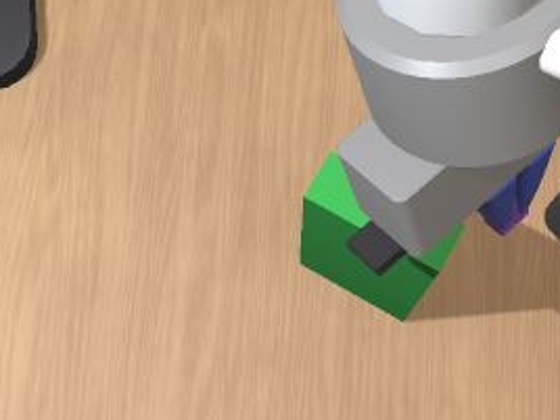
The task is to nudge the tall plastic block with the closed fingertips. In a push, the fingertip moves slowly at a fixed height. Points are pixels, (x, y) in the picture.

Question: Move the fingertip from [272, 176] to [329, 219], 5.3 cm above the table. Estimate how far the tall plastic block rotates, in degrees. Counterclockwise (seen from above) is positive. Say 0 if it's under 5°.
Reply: 0
